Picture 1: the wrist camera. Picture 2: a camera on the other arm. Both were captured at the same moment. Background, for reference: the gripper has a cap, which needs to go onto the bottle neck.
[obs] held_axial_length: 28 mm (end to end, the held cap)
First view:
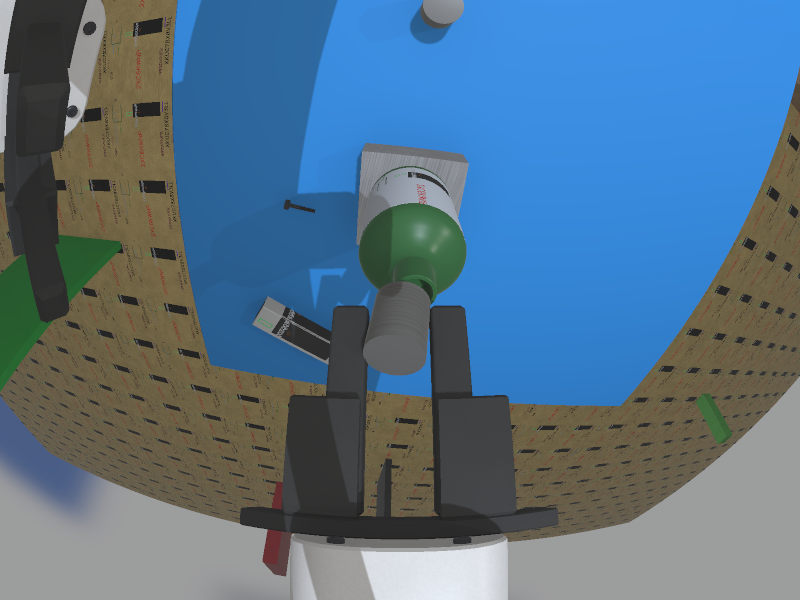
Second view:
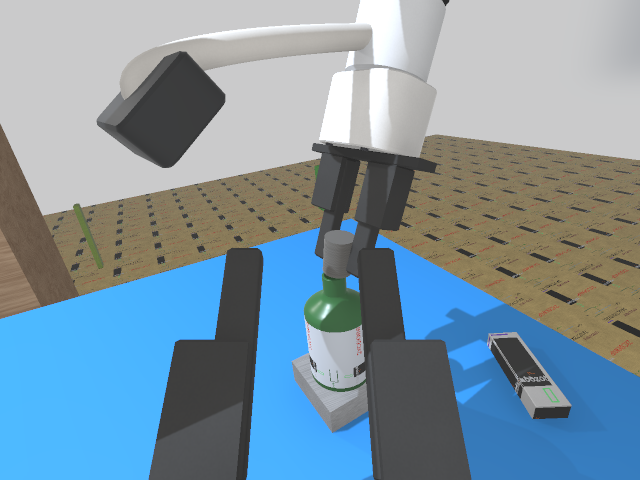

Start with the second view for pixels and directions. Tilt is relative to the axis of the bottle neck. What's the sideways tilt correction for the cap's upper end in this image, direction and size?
Left, 7.3°

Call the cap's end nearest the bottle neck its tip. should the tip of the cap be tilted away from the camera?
no

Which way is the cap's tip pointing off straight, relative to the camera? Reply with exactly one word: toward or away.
away

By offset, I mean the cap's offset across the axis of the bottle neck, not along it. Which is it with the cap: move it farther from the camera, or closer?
Move it farther from the camera, 3.9 mm.

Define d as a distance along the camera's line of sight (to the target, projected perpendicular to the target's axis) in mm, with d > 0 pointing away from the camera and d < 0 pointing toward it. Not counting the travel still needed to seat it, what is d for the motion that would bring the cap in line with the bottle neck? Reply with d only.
3.9

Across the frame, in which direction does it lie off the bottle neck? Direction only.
right

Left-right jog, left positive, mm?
3.0 mm
